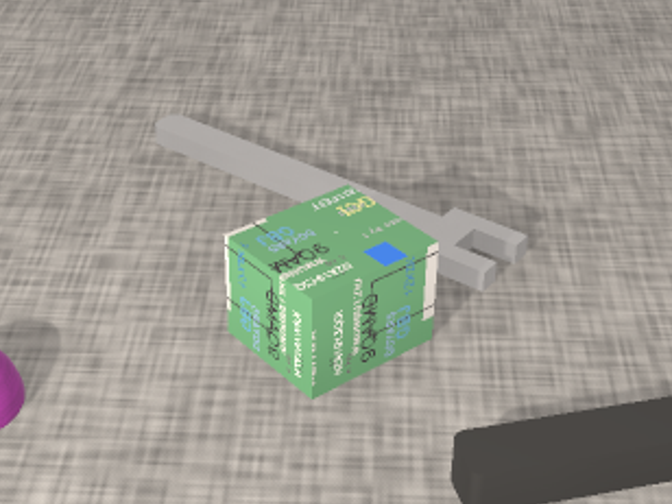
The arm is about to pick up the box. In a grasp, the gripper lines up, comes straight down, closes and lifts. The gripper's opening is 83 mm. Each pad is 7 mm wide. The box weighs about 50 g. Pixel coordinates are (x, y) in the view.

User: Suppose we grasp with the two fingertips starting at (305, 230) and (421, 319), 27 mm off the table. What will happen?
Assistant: It's held firmly, and lifts cleanly.
